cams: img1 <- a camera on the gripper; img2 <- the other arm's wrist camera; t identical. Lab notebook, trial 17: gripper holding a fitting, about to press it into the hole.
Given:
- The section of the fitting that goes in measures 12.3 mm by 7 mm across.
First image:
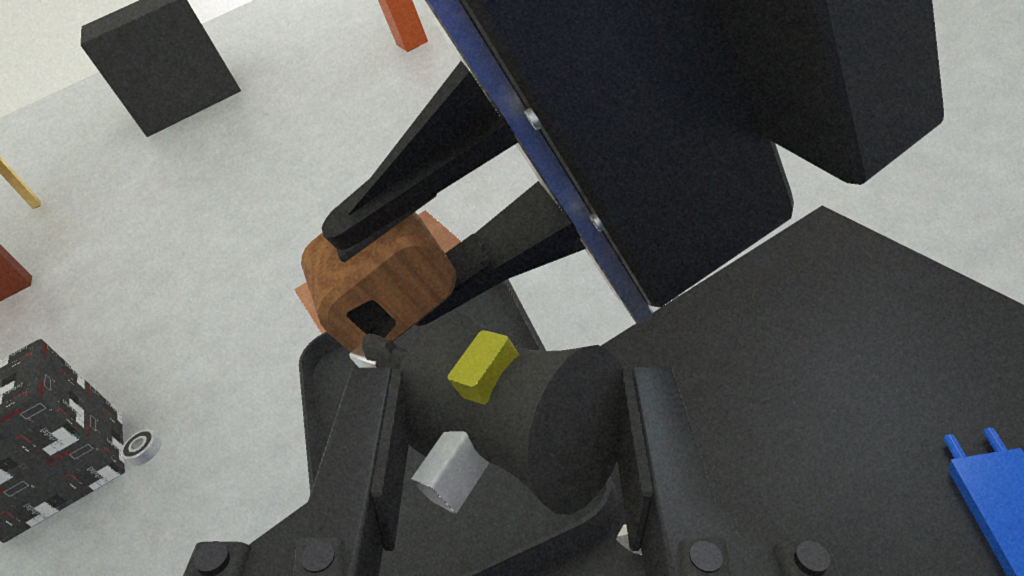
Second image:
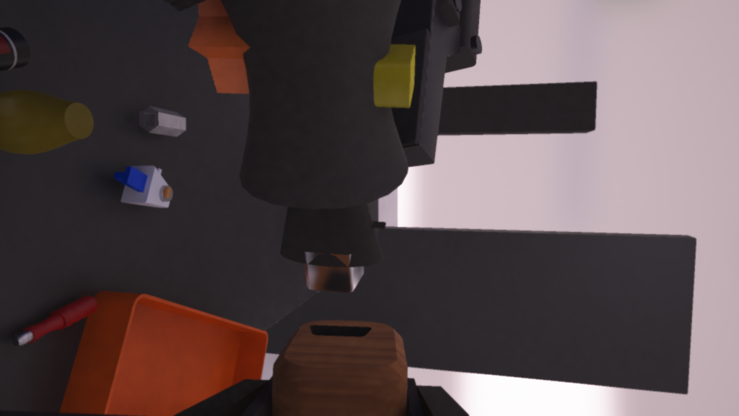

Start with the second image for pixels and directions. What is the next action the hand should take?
Swing the fitting's back end 4° to the right and 30° further from the camera, pivoting on its tip. Turn it 7° anticlockwise, as seen from its back end. Move the fitting 2 mm to the right and 5 mm nearer to the camera. Then guide it straight in.

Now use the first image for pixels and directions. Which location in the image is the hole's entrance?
(373, 320)

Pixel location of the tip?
(371, 360)

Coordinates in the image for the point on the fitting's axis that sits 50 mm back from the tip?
(537, 414)

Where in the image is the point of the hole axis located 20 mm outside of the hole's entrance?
(395, 369)

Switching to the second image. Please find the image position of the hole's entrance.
(339, 330)

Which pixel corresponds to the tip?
(333, 280)

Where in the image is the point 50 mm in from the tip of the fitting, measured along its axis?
(316, 33)

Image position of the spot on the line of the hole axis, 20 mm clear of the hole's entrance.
(342, 230)

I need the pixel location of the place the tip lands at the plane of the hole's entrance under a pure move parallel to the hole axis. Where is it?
(331, 324)

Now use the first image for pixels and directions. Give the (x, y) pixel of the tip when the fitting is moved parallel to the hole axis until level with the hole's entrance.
(362, 338)
